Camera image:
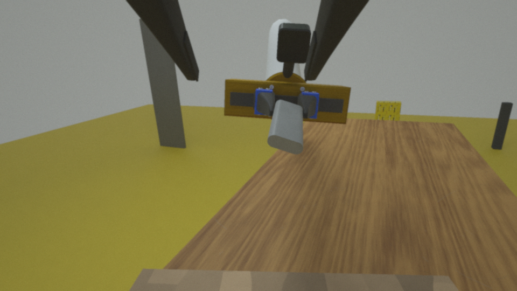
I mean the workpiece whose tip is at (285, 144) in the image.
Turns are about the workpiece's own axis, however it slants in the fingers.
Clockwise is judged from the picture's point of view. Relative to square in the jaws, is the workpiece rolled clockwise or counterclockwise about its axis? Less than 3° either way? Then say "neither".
Clockwise
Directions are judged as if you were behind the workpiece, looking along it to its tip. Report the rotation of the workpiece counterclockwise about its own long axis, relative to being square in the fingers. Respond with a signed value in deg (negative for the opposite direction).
14
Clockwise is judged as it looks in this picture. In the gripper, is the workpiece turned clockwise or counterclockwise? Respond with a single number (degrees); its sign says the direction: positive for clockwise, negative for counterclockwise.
14
